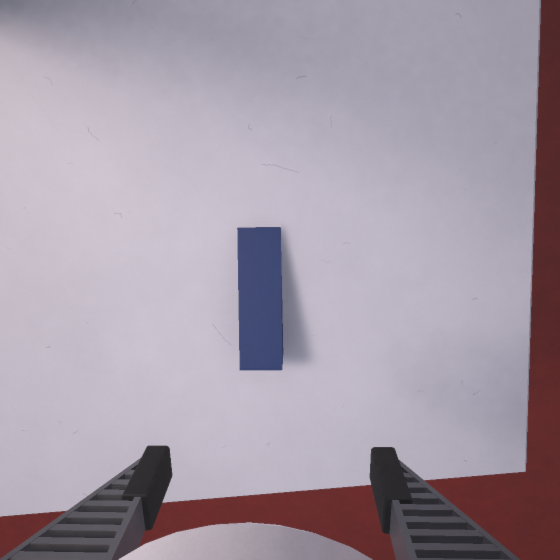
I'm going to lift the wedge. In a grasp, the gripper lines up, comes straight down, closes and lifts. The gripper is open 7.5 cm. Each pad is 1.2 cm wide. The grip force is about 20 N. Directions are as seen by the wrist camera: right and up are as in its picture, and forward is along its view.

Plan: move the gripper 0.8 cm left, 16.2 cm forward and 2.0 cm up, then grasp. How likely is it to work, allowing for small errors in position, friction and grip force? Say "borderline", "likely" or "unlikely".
likely
